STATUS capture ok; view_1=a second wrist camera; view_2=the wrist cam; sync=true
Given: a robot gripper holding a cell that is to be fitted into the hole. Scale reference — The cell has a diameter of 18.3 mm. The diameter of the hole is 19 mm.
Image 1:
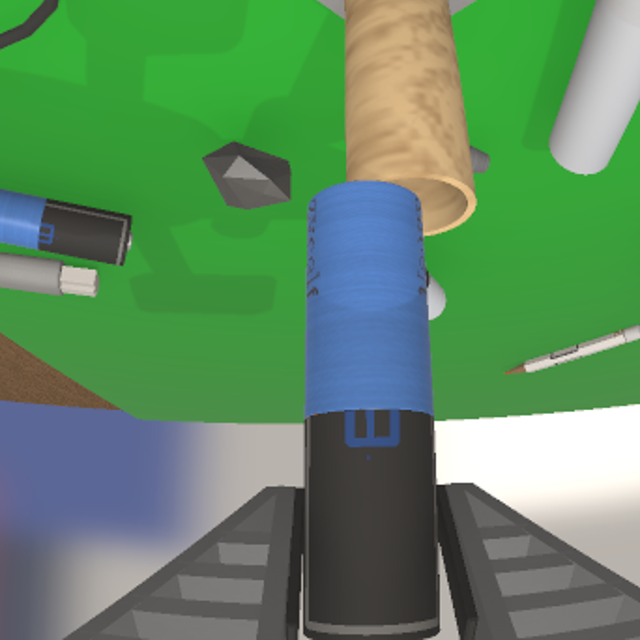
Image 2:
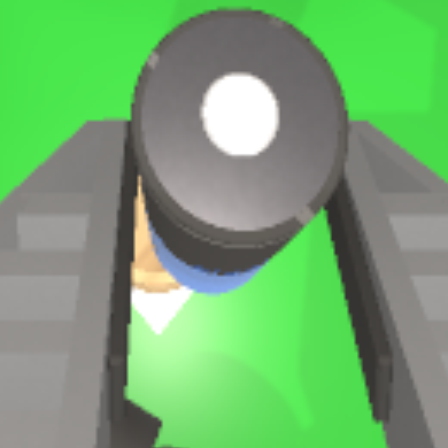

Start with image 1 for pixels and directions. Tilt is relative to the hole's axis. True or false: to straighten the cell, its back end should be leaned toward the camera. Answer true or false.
true
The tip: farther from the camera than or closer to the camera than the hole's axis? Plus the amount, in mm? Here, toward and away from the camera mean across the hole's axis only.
Closer, 3.7 mm
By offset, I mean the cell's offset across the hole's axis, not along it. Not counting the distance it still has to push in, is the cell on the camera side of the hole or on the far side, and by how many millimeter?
On the camera side, 3.7 mm.
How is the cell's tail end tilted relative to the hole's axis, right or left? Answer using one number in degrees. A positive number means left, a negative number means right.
0
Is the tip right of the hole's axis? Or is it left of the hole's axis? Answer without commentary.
Left
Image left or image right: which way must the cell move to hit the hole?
Image right
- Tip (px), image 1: [364, 207]
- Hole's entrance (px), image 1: [411, 208]
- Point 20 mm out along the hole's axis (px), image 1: [417, 321]
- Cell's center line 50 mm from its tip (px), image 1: [370, 530]
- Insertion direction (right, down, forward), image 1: [0.01, -0.86, 0.52]
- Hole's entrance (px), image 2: [156, 196]
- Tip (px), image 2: [210, 218]
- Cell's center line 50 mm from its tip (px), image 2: [229, 151]
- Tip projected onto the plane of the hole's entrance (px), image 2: [210, 219]
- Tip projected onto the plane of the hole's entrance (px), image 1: [364, 198]
